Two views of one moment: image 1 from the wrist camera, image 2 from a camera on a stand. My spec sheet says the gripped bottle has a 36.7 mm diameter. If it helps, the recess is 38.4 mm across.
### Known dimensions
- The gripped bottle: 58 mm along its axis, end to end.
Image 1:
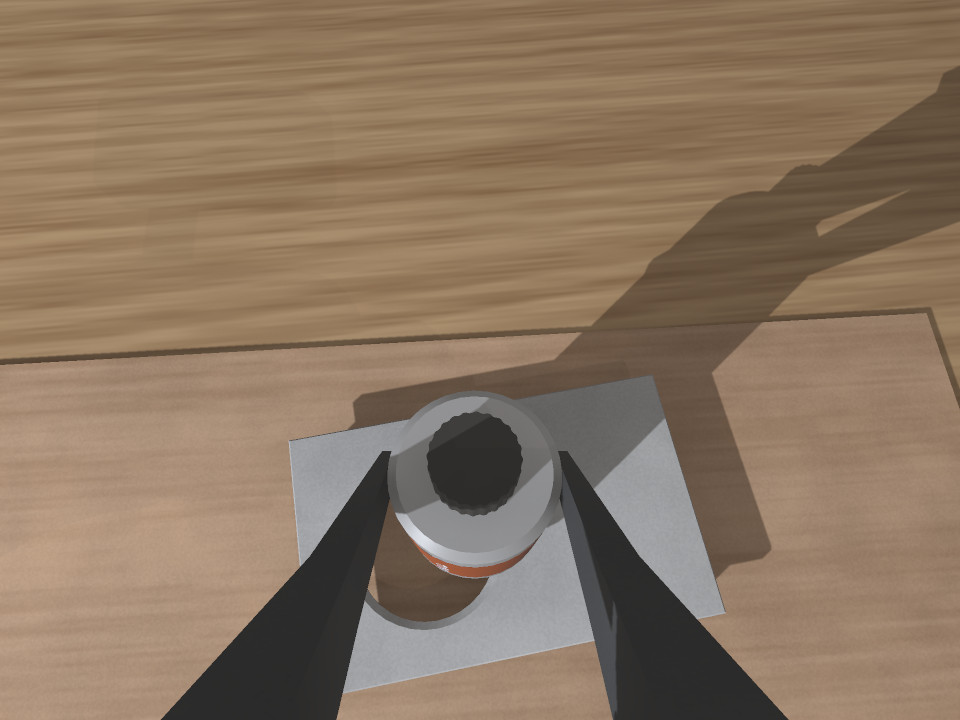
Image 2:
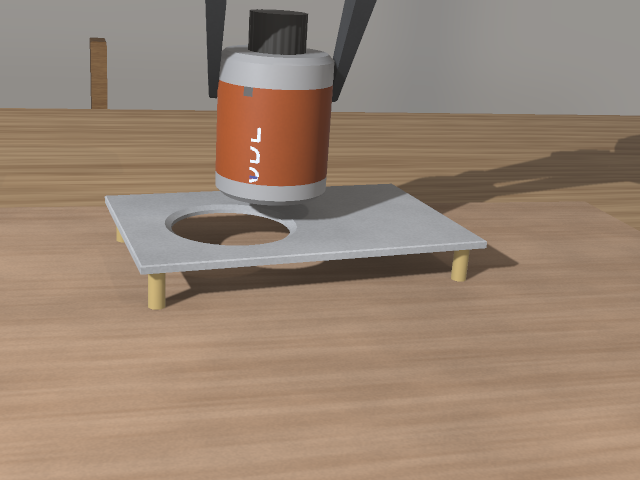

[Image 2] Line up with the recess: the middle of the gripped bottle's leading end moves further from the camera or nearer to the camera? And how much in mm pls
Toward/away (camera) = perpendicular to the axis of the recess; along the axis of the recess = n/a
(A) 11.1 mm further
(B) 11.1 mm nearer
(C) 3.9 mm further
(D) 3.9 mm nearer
B
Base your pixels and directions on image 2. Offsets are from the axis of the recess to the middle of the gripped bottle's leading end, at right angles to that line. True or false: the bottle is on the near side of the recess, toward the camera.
False
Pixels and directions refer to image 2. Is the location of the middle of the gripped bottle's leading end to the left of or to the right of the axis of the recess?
Right
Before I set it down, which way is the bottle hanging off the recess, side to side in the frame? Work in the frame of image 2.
Right
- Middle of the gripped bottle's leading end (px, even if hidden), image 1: (474, 507)
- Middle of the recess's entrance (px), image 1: (425, 547)
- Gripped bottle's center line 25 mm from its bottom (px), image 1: (474, 490)
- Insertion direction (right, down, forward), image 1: [0.00, 0.37, 0.93]
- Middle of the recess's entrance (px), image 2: (231, 223)
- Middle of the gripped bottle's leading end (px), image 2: (270, 191)
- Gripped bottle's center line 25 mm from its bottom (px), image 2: (273, 116)
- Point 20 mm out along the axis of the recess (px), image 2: (233, 163)
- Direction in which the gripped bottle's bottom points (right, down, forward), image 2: [-0.06, 0.95, 0.32]
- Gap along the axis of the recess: 8.2 mm
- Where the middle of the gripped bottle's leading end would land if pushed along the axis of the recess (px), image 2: (269, 214)
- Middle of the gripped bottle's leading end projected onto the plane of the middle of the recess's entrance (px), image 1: (474, 512)
